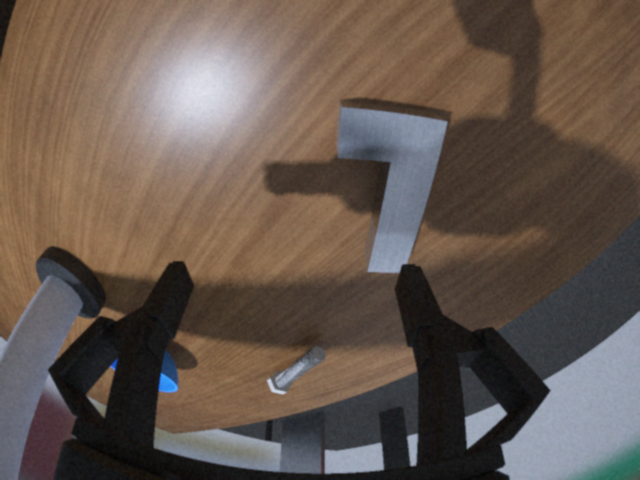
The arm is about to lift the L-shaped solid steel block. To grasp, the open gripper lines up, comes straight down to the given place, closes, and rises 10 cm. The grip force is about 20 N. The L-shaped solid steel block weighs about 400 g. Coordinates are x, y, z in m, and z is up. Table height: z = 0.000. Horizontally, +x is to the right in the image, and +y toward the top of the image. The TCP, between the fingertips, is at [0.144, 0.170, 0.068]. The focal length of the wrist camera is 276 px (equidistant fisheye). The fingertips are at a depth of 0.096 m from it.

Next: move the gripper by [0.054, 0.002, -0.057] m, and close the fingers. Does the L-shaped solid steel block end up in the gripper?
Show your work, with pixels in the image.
Open fingertips: [330, 191] and [466, 197]
Their height above the table: 0.011 m
Way in: clear.
The fingers overlap it by 0.007 m from their tips.
Width at the pads: 0.023 m
Once gripped, the pads press on it head-on.
Weight: about 400 g
Center of mass: [393, 185], 0.006 m horizontally from the middle of where it's gripped
The pads can hold that.
Answer: Yes
